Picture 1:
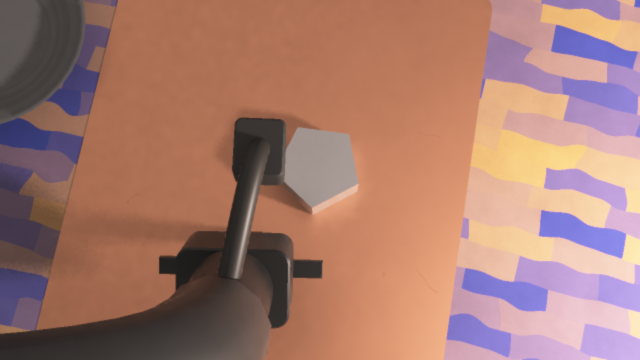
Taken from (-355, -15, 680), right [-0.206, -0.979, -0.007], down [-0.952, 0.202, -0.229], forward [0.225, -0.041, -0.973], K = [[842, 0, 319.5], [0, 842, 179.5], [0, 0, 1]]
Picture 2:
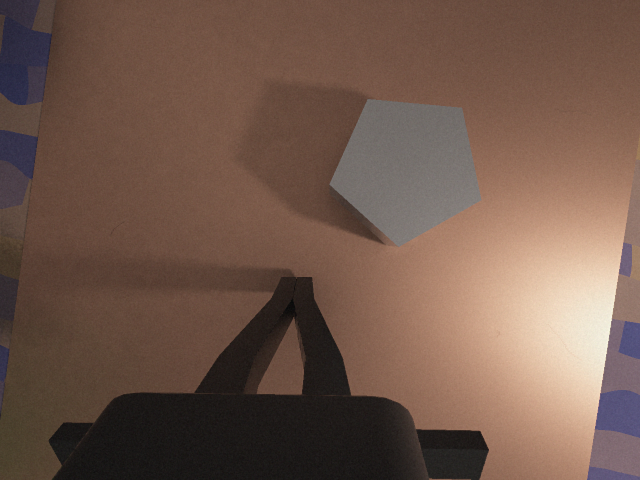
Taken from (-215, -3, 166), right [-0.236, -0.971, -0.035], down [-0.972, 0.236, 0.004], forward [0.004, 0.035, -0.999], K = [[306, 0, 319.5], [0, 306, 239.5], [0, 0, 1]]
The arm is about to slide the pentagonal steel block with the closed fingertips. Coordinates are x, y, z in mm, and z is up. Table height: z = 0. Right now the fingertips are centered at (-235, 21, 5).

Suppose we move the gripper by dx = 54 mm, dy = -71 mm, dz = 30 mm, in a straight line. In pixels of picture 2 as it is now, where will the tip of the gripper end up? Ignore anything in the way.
(421, 136)

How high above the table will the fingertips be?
35 mm

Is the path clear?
No
